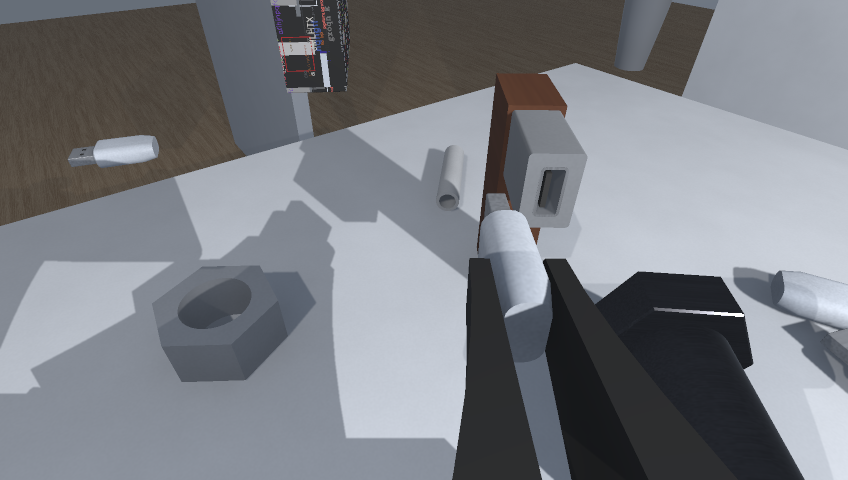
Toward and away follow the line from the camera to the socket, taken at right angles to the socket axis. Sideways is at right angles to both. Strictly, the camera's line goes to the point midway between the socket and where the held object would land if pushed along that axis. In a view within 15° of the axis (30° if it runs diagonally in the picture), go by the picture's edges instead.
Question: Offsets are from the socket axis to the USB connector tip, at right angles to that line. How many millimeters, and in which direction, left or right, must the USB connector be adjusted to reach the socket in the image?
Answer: 14 mm, right
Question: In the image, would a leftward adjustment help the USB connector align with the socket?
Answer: No
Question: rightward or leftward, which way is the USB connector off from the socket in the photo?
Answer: leftward
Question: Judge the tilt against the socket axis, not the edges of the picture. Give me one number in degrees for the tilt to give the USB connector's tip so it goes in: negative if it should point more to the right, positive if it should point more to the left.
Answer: -2°
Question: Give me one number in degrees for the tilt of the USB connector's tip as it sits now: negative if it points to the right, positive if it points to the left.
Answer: +2°
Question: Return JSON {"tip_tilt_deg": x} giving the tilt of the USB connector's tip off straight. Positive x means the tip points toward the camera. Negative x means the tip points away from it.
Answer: {"tip_tilt_deg": -3}
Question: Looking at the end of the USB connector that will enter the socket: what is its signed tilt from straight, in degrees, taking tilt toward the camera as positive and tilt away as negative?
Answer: -3°
